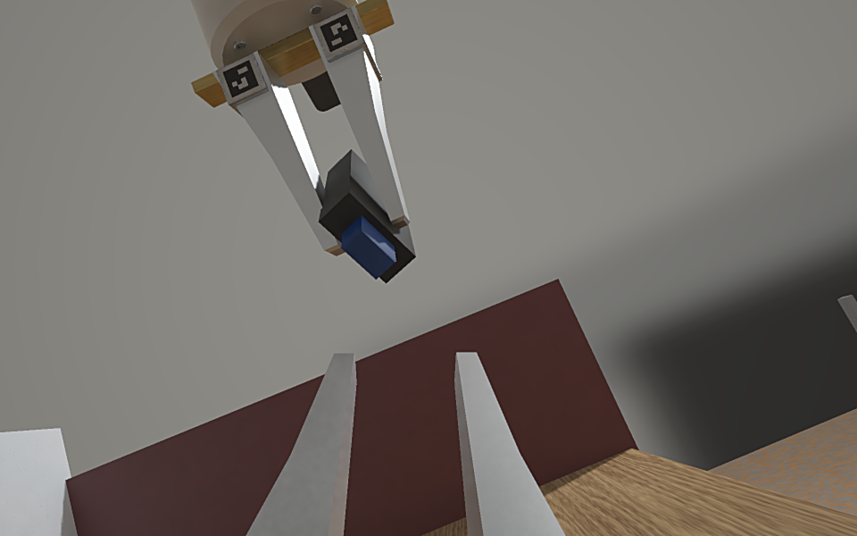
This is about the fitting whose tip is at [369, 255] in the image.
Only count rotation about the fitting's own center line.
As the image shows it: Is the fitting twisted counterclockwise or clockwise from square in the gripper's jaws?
Counterclockwise
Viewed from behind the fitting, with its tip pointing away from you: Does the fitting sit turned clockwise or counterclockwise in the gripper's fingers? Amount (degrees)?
19.6° clockwise
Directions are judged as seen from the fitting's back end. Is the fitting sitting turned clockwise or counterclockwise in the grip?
Clockwise
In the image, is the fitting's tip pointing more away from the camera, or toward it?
Toward
